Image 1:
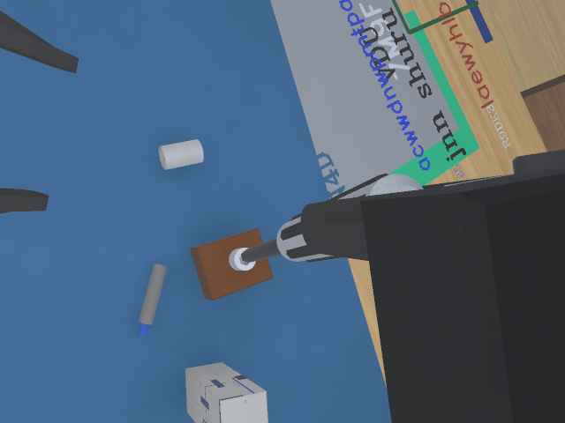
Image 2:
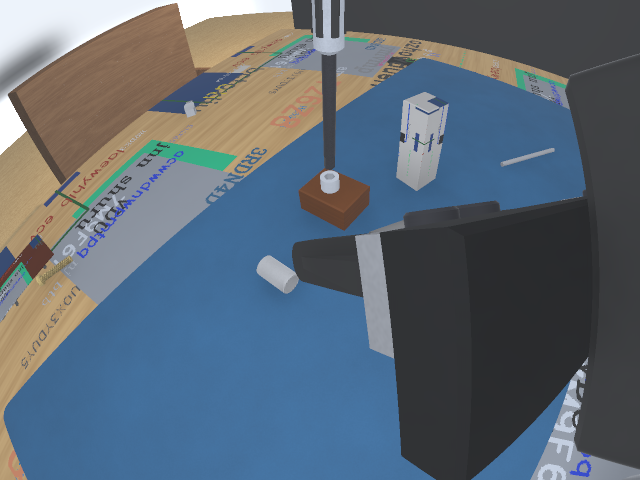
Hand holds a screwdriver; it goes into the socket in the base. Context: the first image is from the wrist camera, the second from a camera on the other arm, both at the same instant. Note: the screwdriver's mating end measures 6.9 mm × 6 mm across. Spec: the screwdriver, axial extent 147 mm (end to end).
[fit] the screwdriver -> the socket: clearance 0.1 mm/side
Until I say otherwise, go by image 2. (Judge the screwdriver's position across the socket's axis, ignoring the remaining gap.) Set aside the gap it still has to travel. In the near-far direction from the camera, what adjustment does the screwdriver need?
Move it farther from the camera.

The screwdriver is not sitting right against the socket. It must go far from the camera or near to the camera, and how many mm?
Far from the camera, by 2.9 mm.

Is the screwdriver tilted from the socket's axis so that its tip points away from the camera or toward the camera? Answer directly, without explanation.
Away

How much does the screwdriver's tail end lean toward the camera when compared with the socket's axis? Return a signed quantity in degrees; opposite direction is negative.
8

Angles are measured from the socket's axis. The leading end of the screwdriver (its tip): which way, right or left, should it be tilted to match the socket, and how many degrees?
Right, 3°

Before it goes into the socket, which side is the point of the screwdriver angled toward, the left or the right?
It's angled toward the left.

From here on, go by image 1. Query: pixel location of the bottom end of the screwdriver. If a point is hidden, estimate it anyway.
x=247, y=256

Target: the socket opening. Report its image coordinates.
x=245, y=259

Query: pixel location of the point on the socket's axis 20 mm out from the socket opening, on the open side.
x=259, y=258

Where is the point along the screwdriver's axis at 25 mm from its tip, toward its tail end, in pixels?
x=258, y=252

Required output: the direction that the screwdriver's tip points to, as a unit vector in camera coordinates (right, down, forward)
[-0.28, 0.16, 0.95]

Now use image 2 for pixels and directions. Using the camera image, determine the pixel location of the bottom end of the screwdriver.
x=329, y=166

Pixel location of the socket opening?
x=329, y=176

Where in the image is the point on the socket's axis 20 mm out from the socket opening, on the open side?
x=327, y=151

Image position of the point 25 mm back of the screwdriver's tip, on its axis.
x=329, y=135

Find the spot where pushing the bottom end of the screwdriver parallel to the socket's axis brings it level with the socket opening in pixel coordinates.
x=330, y=179

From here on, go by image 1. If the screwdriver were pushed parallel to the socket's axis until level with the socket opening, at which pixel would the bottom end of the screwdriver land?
x=240, y=256
